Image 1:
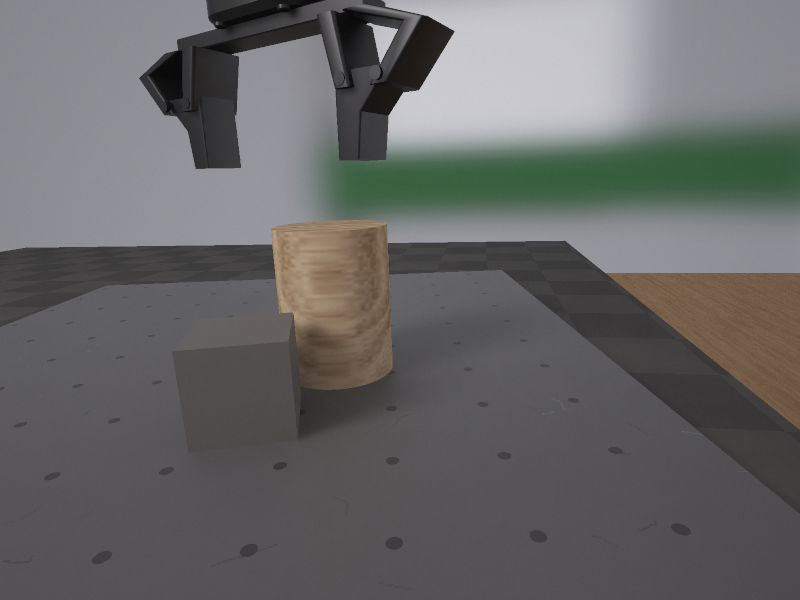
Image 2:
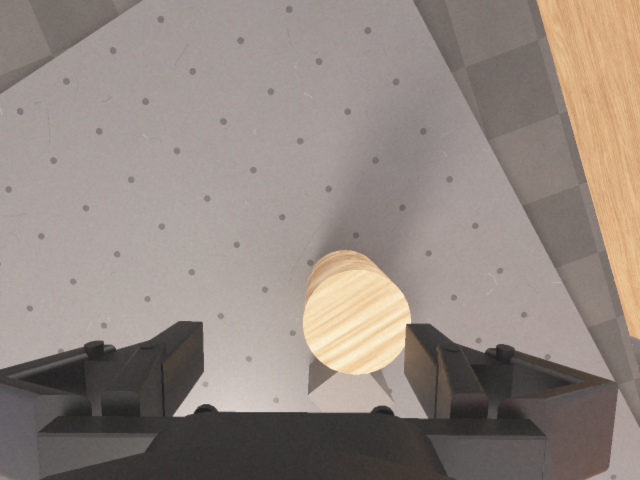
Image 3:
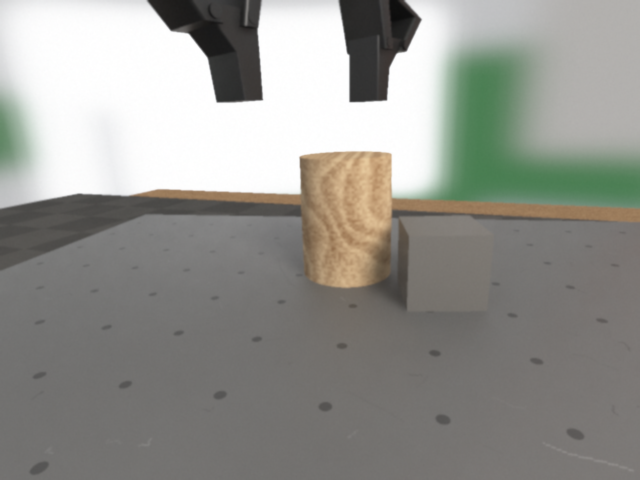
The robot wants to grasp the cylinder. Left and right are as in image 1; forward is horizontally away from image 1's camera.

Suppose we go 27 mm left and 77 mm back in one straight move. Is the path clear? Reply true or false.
true
